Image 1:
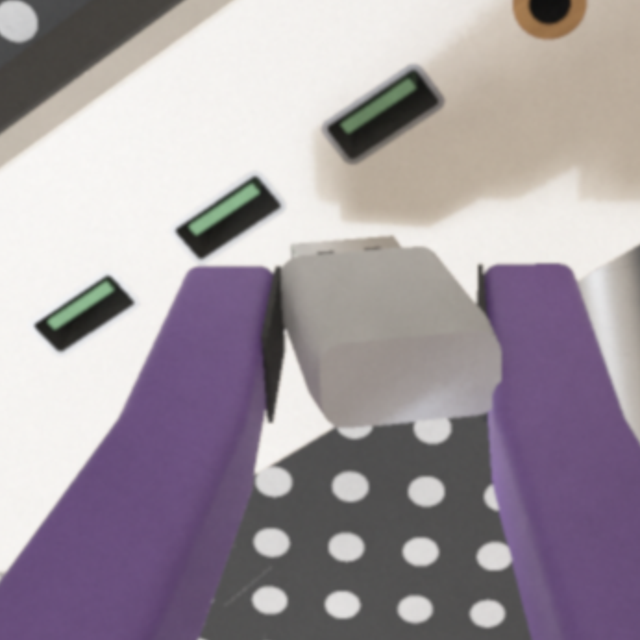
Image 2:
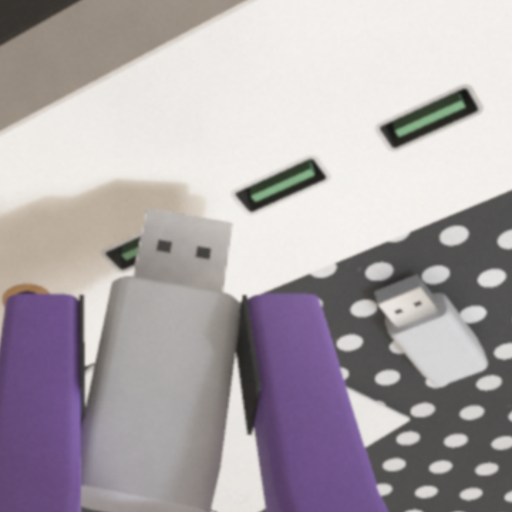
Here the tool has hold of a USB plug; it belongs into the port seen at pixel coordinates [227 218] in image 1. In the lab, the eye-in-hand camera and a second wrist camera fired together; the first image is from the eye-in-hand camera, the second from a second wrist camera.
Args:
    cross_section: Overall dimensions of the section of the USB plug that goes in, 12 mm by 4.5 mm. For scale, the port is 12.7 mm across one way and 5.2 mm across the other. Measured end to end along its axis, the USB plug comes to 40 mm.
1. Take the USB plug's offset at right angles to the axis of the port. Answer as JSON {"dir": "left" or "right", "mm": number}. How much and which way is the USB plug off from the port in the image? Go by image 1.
{"dir": "right", "mm": 13.9}
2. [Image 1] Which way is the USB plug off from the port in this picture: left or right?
right
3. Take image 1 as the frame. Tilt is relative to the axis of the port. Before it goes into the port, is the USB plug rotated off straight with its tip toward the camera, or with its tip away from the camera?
It's rotated with its tip away from the camera.
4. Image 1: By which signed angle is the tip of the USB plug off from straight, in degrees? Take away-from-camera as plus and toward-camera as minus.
+14°
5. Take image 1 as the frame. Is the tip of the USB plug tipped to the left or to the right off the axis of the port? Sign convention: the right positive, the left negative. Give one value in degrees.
-9
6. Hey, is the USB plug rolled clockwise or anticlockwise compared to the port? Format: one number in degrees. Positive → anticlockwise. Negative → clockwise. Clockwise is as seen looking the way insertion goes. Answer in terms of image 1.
-35
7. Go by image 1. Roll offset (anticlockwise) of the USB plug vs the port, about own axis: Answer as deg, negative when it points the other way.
-35
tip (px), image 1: [343, 257]
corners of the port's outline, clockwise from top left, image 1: [172, 229], [256, 173], [283, 206], [200, 261]
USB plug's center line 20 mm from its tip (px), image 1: [372, 310]
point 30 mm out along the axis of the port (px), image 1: [191, 348]
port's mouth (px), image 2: [280, 185]
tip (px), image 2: [188, 223]
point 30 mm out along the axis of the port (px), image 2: [314, 354]
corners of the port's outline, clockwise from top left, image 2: [233, 193], [312, 156], [328, 178], [250, 213]
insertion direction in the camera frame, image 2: [0.00, -0.68, 0.74]
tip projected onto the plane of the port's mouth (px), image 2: [183, 180]
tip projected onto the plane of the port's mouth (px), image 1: [346, 225]
